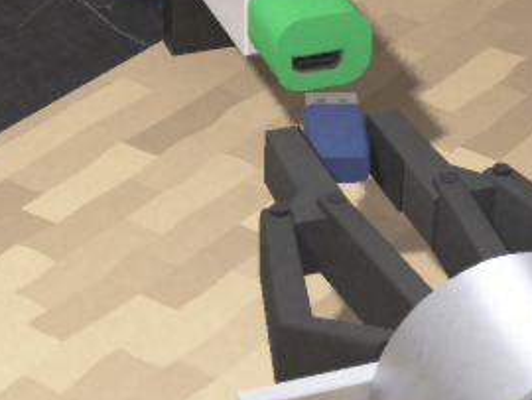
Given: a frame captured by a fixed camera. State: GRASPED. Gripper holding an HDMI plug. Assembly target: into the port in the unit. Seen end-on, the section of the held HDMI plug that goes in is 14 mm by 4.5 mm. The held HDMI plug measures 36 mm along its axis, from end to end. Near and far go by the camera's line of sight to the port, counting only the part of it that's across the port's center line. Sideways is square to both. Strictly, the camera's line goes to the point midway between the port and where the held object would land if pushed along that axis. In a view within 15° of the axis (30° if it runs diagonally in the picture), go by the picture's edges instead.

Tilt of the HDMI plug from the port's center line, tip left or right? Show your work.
Tip at (330, 99)
30 mm back along its center line: (339, 158)
If it were straight, that would be at (371, 152)
The difference has a component of 29.2 px left
At about 3.75 px/mm, that's 29.2 / 3.75 = 7.8 mm
Its back end leans asin(7.8 / 30) = 15° that way, so its tip points right
So: right
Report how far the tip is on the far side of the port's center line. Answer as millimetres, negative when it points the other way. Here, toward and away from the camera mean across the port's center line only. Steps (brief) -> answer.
Tip at (330, 99), port at (317, 61)
Gap along the axis ≈ 11.4 mm
Pushed straight in, it lands at (315, 80)
Its miss has a component of 13.4 px away from the camera
Scale that way ≈ 2.92 px/mm
Offset = 13.4 / 2.92 = 4.6 mm
So: 4.6
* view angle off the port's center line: 35°
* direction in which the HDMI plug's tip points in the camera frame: [-0.16, -0.58, 0.80]
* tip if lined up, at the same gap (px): (332, 80)
